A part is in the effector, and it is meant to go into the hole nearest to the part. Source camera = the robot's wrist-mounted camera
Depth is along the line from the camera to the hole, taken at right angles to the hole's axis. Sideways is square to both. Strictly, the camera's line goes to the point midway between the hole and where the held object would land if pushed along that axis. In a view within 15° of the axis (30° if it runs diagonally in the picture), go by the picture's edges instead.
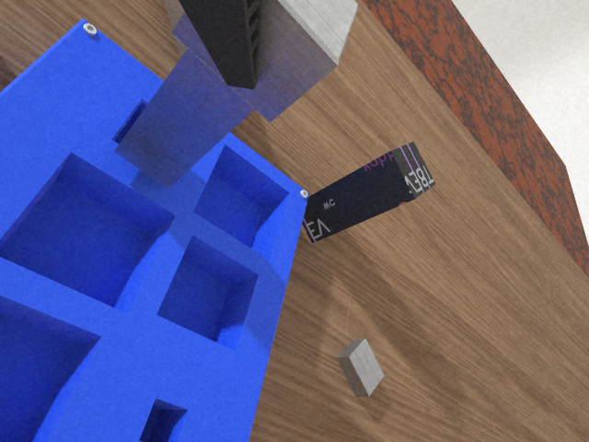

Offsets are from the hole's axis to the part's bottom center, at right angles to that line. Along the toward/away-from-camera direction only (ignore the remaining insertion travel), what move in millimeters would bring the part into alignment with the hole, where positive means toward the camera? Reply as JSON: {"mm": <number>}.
{"mm": -10.9}

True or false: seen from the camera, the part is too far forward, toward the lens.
True

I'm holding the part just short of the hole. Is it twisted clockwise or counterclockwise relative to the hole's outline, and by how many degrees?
Clockwise, 3 degrees.

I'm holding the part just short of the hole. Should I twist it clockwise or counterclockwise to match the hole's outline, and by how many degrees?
Counterclockwise, 3 degrees.

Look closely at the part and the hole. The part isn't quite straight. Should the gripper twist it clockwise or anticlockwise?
anticlockwise
